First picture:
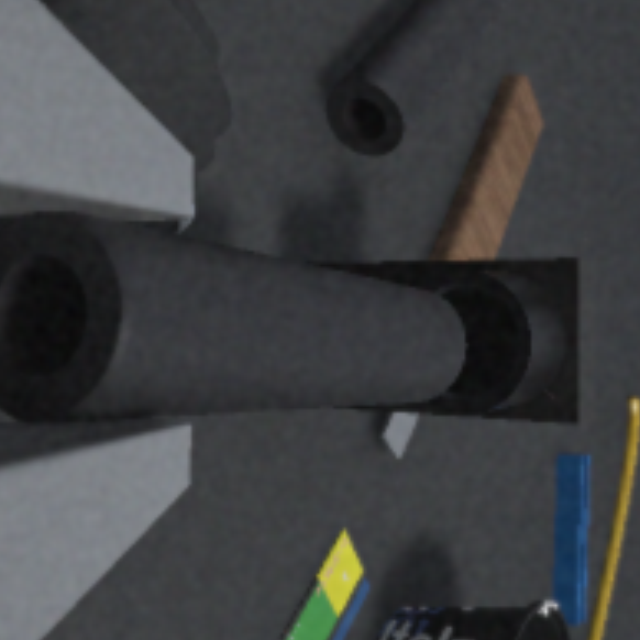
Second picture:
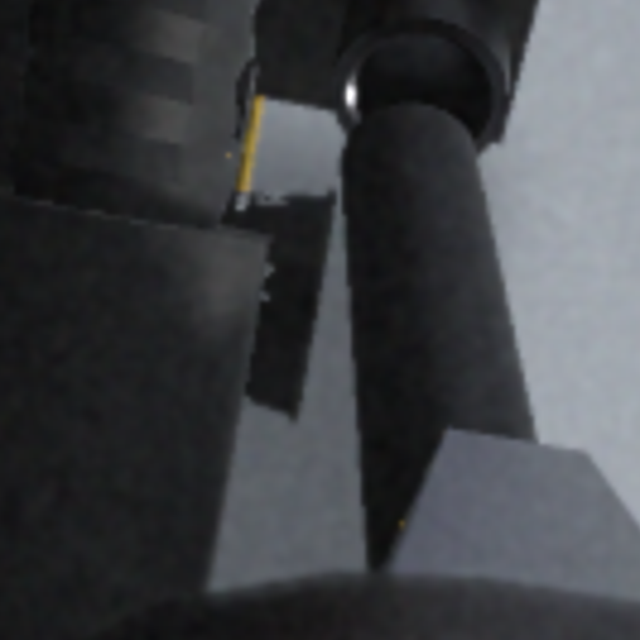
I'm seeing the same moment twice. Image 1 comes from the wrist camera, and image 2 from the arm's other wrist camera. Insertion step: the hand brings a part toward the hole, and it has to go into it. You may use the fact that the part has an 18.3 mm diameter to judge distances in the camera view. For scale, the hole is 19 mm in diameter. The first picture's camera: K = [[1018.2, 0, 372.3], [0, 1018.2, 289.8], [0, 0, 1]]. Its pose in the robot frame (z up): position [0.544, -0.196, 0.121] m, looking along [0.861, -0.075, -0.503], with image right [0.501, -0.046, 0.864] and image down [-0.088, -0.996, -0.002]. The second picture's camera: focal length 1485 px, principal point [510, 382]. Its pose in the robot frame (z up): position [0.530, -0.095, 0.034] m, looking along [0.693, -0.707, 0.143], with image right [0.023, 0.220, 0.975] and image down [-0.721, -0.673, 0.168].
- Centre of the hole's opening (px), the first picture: [463, 341]
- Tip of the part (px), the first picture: [411, 345]
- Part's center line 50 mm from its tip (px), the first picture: [252, 332]
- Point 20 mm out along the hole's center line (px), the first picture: [409, 345]
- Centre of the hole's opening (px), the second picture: [420, 98]
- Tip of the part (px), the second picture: [408, 164]
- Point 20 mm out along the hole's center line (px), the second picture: [413, 173]
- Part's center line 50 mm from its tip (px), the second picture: [441, 396]
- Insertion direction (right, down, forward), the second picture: [0.00, -0.65, 0.76]
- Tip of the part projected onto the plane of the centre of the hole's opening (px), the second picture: [415, 98]
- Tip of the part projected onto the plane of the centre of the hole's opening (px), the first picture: [459, 342]
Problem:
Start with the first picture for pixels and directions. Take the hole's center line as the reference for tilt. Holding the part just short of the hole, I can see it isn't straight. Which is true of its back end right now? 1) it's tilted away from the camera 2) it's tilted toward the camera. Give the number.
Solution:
2
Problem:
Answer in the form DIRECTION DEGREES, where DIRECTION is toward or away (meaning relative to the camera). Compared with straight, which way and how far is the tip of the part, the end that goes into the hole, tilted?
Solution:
away 7
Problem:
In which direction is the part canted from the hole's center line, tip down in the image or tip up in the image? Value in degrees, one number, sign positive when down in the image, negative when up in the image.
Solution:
3
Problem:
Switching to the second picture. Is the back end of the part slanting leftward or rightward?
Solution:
It slants rightward.
